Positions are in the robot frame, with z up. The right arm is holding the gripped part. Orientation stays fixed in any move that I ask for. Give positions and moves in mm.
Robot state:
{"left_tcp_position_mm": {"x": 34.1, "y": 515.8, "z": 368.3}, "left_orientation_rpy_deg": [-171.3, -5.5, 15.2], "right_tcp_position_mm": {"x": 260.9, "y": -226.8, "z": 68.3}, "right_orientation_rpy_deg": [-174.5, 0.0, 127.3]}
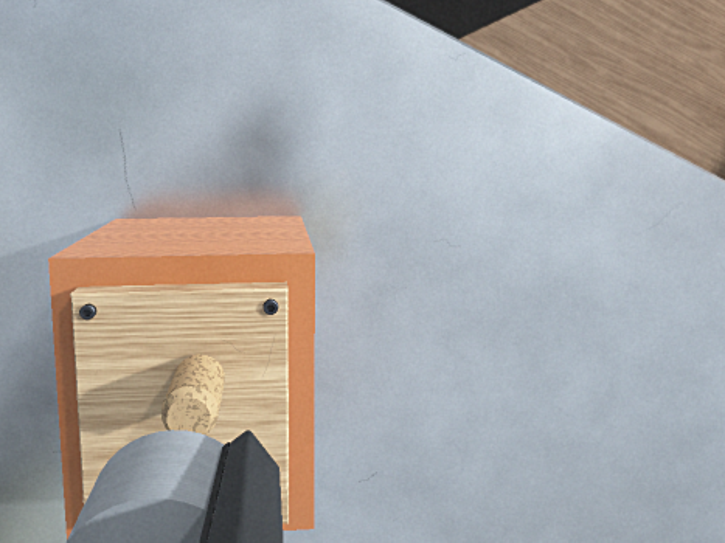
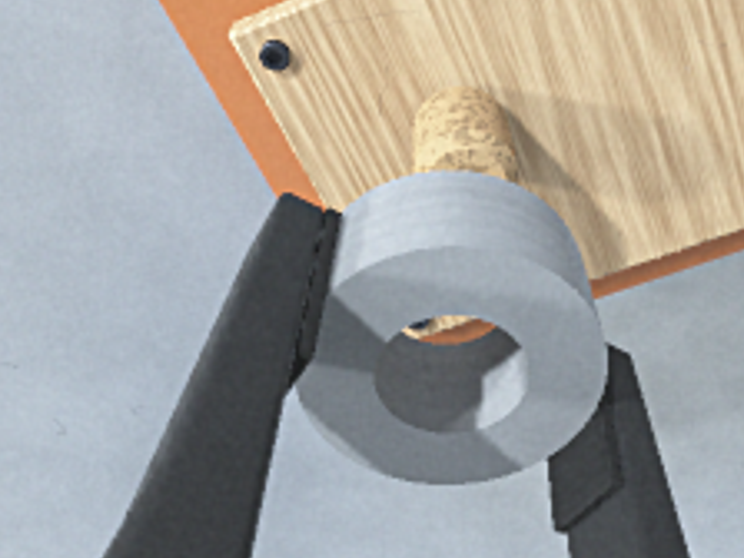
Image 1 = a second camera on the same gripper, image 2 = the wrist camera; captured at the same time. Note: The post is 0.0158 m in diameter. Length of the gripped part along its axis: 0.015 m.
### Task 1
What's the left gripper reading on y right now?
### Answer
515.8 mm
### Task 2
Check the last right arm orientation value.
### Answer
[-174.5, 0.0, 127.3]
